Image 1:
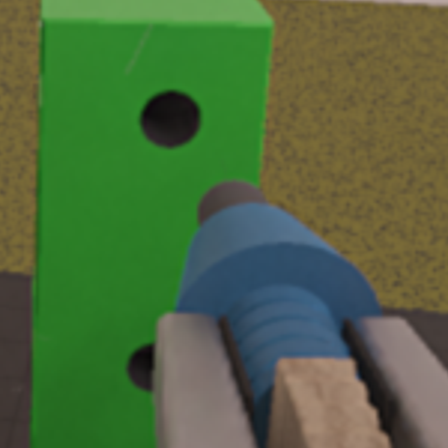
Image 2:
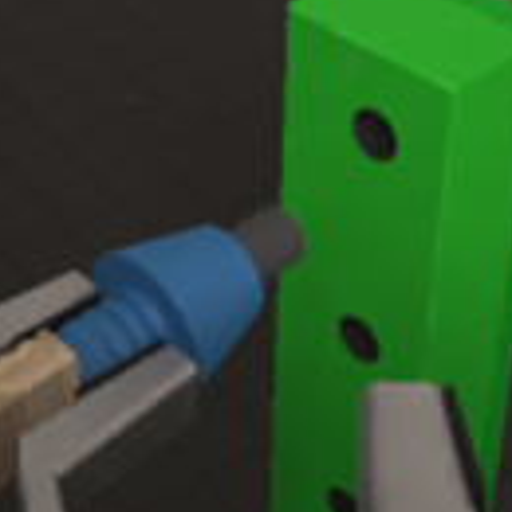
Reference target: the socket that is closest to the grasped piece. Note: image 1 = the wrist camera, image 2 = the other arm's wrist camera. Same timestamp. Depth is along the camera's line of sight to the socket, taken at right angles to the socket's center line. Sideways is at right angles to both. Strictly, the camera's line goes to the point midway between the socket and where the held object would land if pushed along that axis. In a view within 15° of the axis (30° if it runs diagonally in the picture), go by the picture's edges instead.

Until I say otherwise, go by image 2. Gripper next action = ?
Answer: Shift the grasped piece 5.5 mm toward the top of the picture and 1.3 mm to the far side. Then guide it straight in.
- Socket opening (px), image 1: (170, 119)
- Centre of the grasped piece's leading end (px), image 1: (231, 210)
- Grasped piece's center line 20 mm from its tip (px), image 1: (263, 298)
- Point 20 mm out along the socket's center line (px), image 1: (188, 174)
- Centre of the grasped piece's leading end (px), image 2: (284, 232)
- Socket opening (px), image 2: (374, 135)
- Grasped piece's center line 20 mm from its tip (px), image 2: (181, 301)
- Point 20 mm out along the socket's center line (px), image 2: (284, 188)
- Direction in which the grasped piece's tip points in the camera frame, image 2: [0.72, -0.38, 0.57]
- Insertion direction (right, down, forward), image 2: [0.73, -0.34, 0.60]
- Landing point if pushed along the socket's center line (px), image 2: (397, 162)
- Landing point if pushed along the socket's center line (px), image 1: (202, 136)
